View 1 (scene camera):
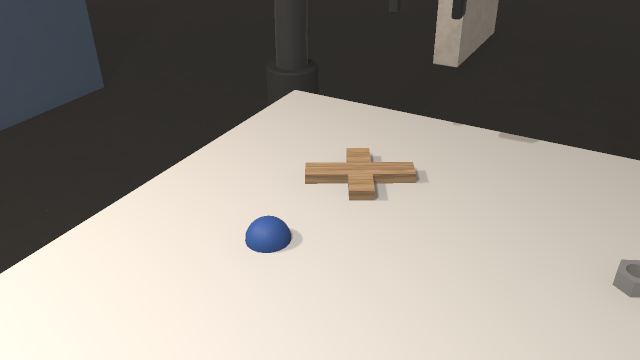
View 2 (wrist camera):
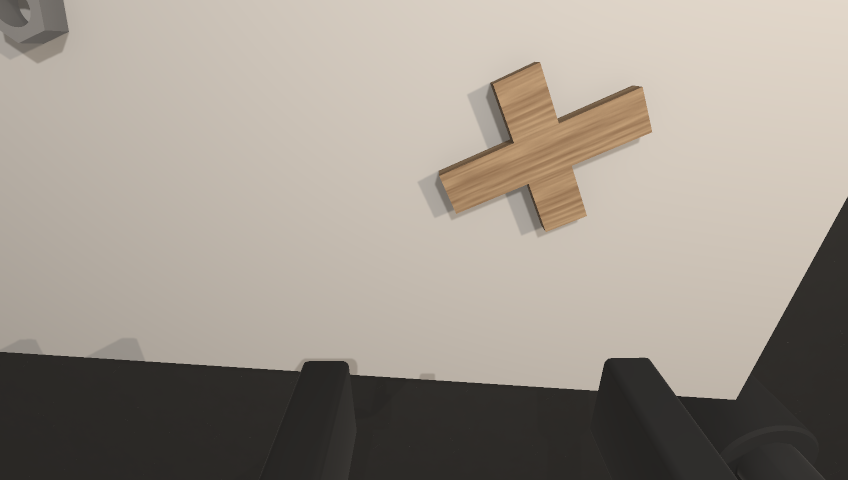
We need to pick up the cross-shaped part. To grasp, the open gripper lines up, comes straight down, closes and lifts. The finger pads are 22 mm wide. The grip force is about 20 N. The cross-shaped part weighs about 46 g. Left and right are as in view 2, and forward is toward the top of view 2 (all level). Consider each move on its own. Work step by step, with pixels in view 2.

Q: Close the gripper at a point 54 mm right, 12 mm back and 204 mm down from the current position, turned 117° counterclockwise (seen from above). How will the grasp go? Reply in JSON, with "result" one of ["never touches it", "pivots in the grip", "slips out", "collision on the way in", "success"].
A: Open fingertips: (502, 147) and (532, 214)
Their height above the table: -3 mm
Way in: a finger hits the cross-shaped part at (492, 157).
Answer: {"result": "collision on the way in"}

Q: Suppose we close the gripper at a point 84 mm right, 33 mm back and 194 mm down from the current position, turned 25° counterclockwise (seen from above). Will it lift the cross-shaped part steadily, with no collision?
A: Open fingertips: (524, 230) and (599, 199)
Their height above the table: 6 mm
Way in: clear.
The fingers overlap it by 6 mm from their tips.
Width at the pads: 28 mm
Once gripped, the pads press on it head-on.
Weight: about 46 g
Center of mass: (540, 152), 46 mm horizontally from the middle of where it's gripped
The pads can hold that.
Answer: Yes.

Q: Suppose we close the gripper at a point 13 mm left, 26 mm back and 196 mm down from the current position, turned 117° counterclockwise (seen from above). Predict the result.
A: Open fingertips: (402, 171) and (439, 236)
Their height above the table: 5 mm
Way in: clear.
Between the pads: nothing. They close 8 mm to the side of it.
Answer: The fingers miss it, and close on air.

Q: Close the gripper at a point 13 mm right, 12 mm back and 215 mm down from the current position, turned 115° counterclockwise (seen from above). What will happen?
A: Open fingertips: (442, 144) and (472, 209)
Their height above the table: -14 mm
Way in: a finger hits the table at (429, 152).
Answer: A finger hits the table on the way in.

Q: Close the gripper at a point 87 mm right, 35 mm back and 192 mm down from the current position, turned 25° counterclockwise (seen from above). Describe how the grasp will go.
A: Open fingertips: (529, 234) and (605, 203)
Their height above the table: 9 mm
Way in: clear.
The fingers overlap it by 4 mm from their tips.
Width at the pads: 28 mm
Once gripped, the pads press on it head-on.
Weight: about 46 g
Center of mass: (540, 152), 48 mm horizontally from the middle of where it's gripped
The pads can hold that.
Answer: It's held firmly, and lifts cleanly.

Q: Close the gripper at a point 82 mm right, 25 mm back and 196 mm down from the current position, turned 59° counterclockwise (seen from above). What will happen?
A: Open fingertips: (536, 234) and (584, 169)
Their height above the table: 5 mm
Way in: a finger hits the cross-shaped part at (579, 162).
Answer: A finger hits the cross-shaped part on the way in.
